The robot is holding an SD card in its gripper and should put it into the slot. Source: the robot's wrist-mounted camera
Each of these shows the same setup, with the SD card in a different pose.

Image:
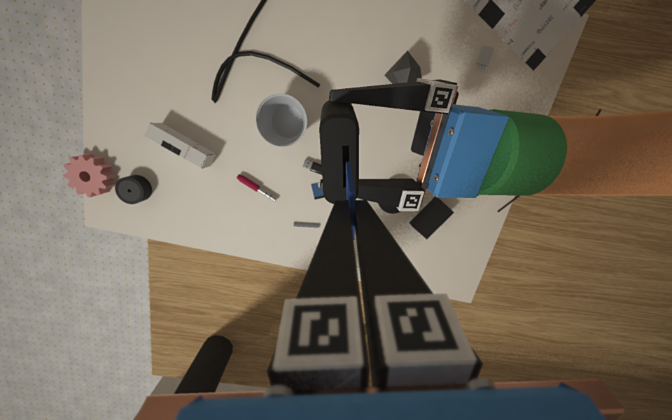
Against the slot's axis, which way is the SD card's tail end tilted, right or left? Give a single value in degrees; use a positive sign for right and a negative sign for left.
0
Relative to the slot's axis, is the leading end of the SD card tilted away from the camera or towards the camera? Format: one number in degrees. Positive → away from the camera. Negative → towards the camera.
0
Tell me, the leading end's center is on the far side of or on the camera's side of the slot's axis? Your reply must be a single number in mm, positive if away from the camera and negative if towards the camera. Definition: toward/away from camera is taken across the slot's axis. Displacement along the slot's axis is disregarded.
0.0
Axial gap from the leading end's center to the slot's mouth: 21.2 mm

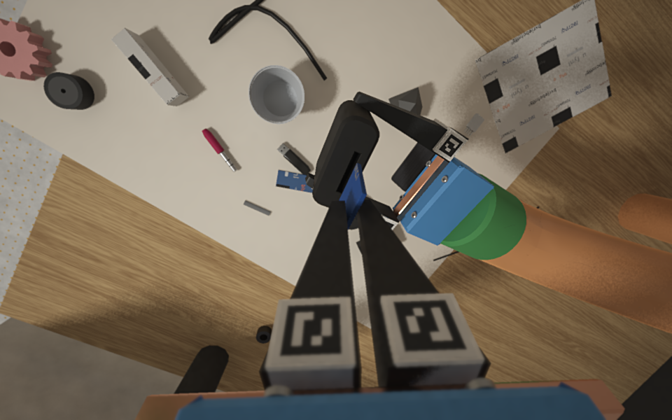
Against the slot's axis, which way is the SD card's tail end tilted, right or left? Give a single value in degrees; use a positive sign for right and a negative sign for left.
0
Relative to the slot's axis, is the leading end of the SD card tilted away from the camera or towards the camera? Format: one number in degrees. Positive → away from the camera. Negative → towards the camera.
0
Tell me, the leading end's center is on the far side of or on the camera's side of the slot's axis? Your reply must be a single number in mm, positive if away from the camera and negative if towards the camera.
0.4
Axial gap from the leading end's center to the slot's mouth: 12.0 mm

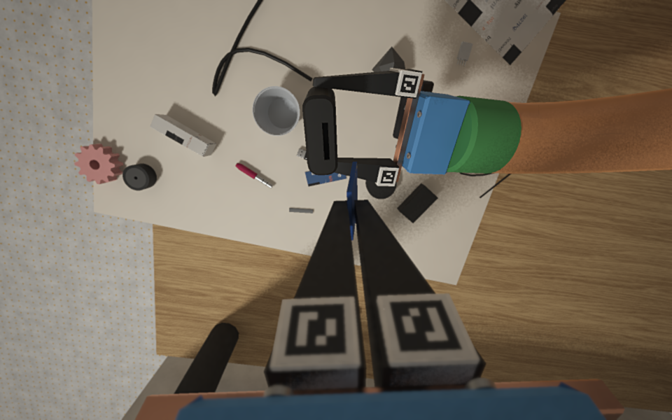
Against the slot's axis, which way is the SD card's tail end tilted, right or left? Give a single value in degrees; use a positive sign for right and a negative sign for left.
-8
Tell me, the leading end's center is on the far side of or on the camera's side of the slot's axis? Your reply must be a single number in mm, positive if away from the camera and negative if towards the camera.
4.1
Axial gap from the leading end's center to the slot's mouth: 58.2 mm

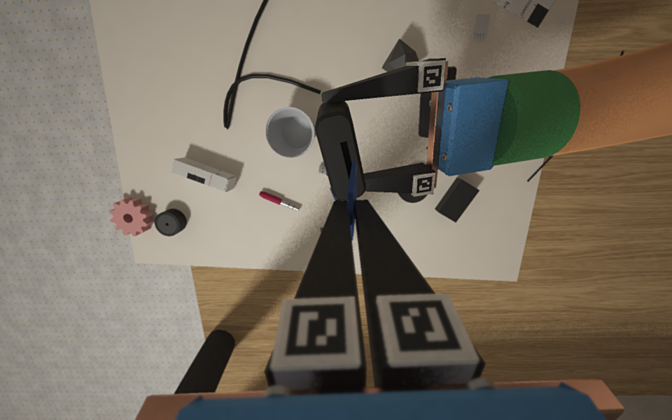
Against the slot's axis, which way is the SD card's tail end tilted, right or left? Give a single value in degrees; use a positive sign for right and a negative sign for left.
-7
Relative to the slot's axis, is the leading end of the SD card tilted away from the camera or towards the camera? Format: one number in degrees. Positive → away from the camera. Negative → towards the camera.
0
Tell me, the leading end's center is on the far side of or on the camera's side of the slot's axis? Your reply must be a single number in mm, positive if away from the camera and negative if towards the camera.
1.2
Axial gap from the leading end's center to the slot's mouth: 26.9 mm

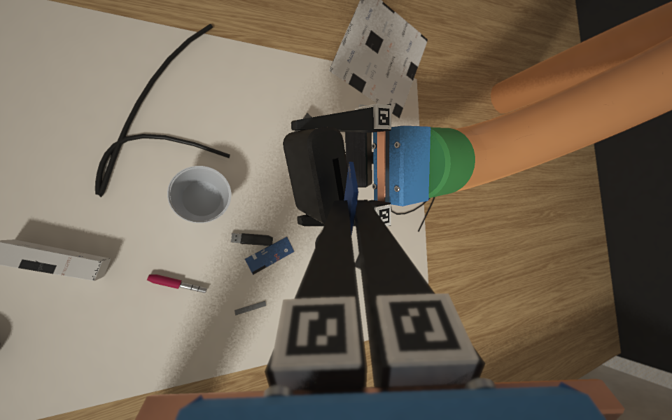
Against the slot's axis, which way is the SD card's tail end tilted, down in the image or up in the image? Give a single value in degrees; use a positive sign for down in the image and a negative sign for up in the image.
25
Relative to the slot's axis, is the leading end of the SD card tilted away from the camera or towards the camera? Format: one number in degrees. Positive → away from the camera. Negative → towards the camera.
21
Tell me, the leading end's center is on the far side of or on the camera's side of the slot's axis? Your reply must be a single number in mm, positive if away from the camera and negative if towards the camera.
-2.0
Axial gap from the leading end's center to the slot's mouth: 13.3 mm

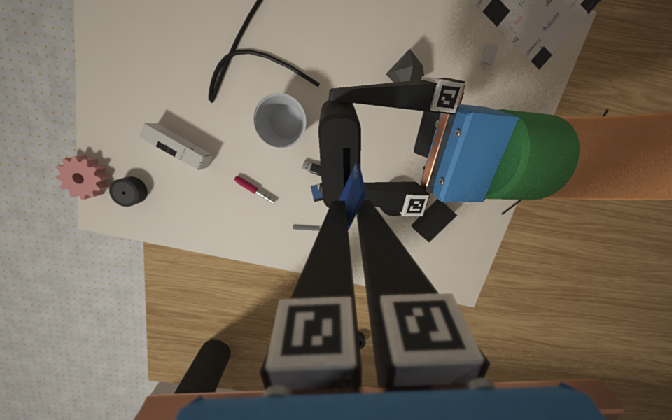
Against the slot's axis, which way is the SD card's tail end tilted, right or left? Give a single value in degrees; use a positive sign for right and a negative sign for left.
0
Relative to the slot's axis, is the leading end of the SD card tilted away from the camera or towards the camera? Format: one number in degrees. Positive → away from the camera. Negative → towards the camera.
0
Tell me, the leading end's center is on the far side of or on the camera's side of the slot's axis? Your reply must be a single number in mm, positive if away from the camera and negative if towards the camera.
2.2
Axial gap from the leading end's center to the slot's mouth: 10.6 mm

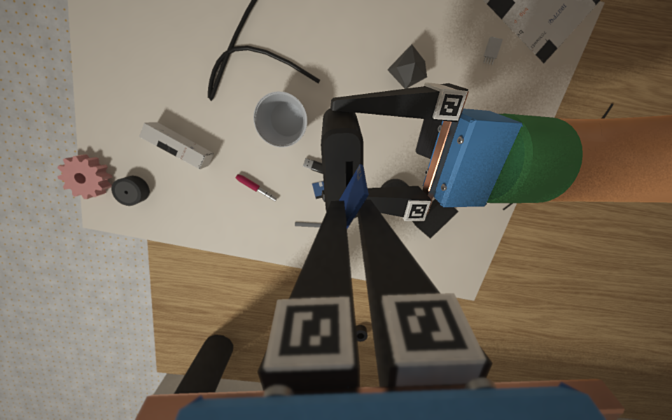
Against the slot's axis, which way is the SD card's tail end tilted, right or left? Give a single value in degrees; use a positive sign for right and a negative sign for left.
-2
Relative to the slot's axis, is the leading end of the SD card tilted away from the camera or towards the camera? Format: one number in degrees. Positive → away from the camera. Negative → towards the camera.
4
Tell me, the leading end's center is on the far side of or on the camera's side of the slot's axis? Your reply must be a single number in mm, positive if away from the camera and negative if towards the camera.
-3.7
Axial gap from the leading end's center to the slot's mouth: 7.6 mm

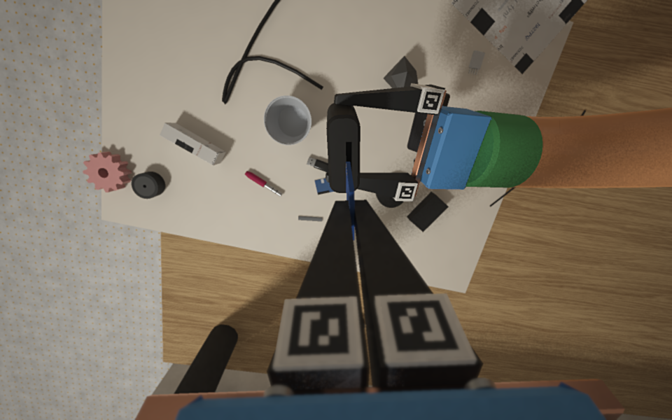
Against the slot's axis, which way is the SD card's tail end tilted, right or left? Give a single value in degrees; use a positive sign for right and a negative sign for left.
0
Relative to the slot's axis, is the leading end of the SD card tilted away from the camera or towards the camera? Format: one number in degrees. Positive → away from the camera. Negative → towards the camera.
0
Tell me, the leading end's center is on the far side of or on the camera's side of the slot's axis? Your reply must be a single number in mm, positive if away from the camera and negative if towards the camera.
-7.1
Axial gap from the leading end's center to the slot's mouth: 48.7 mm
